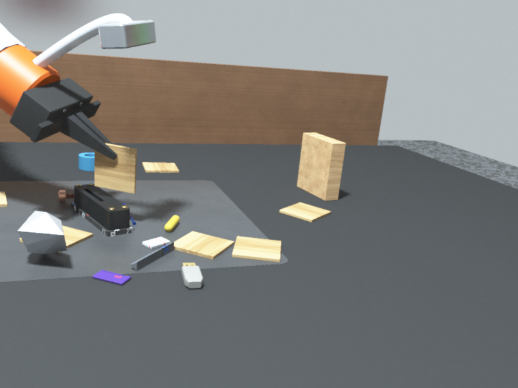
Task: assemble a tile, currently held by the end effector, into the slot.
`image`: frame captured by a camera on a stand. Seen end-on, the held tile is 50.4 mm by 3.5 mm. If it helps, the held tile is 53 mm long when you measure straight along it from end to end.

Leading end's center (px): [114, 189]
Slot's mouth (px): [93, 194]
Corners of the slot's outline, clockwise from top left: [83, 189], [87, 188], [104, 201], [100, 201]
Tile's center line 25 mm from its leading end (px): [115, 169]
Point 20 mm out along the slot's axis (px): [93, 178]
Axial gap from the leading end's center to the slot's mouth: 10.7 mm
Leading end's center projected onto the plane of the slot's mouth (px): [114, 198]
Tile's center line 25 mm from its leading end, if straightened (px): [115, 168]
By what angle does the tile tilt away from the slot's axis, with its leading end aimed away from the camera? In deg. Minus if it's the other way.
3
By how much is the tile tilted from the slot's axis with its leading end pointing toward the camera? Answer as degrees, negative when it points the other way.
-3
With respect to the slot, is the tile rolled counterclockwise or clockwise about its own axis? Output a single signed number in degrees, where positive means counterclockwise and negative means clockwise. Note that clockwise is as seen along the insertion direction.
38
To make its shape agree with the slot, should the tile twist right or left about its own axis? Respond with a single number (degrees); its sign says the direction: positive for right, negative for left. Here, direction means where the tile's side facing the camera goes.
-38
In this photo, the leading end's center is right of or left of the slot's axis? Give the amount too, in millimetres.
23.7 mm right
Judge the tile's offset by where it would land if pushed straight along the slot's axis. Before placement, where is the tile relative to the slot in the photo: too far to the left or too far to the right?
It's too far to the right.
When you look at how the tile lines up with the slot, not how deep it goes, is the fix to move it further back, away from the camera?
Yes
